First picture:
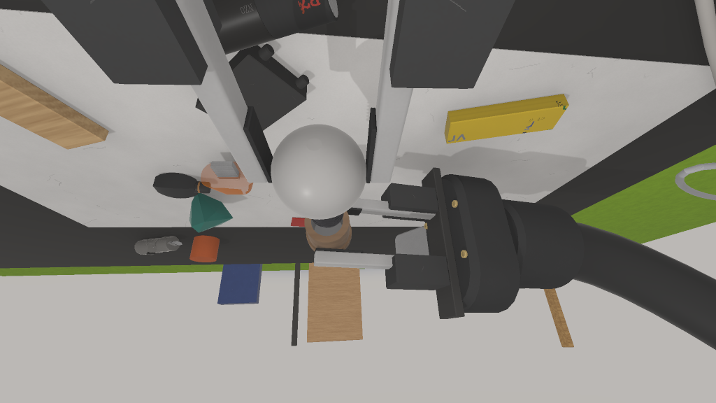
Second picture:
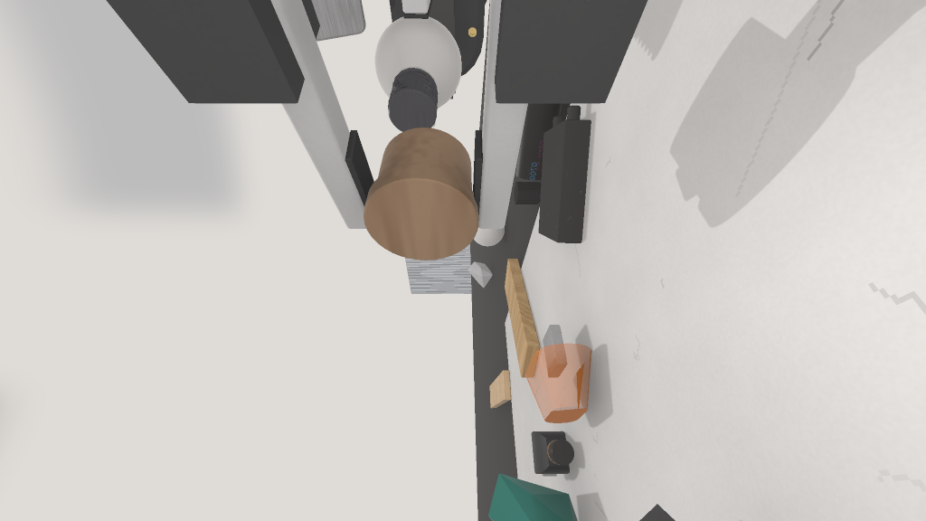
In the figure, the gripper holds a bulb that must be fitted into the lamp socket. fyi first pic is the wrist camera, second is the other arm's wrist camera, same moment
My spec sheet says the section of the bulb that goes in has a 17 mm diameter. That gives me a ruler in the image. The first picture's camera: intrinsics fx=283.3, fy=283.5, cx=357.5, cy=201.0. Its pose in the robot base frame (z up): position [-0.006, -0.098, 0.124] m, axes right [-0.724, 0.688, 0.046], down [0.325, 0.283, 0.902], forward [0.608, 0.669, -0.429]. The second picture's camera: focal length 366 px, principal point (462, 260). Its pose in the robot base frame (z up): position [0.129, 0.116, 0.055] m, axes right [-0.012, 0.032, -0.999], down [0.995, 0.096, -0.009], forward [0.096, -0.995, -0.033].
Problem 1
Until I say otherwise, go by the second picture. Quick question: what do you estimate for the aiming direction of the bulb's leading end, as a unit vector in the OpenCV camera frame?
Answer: [0.02, 0.77, -0.64]
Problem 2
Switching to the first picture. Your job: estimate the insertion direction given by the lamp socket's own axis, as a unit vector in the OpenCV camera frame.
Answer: [-0.03, 0.44, 0.90]
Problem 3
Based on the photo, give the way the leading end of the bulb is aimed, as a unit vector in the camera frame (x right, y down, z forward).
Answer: [-0.02, 0.43, 0.90]
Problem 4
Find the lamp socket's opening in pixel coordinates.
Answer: (327, 220)
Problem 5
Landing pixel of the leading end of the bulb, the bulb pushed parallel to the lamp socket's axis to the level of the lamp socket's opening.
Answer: (330, 231)
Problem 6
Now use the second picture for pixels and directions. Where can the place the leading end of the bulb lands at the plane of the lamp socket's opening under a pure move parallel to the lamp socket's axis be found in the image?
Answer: (404, 161)
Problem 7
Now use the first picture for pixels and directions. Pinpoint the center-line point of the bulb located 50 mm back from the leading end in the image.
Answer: (316, 153)
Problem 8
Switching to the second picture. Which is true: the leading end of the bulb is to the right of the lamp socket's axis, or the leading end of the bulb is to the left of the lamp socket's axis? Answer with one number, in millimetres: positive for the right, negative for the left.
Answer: -7
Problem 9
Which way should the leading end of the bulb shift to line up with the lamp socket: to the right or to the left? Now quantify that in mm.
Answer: right, 7 mm
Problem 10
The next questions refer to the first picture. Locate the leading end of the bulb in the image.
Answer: (327, 212)
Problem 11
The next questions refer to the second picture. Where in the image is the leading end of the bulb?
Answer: (412, 113)
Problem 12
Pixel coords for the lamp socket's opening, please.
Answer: (427, 167)
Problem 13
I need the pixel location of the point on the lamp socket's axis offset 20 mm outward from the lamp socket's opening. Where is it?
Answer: (430, 130)
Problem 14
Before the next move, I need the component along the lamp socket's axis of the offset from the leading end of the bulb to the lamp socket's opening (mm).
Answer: 27 mm
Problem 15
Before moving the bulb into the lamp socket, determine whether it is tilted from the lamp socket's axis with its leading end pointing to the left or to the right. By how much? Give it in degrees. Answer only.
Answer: right, 1°
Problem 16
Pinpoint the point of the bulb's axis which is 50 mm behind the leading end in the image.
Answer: (420, 53)
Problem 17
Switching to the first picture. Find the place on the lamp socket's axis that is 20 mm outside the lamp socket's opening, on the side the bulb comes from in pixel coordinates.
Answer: (324, 206)
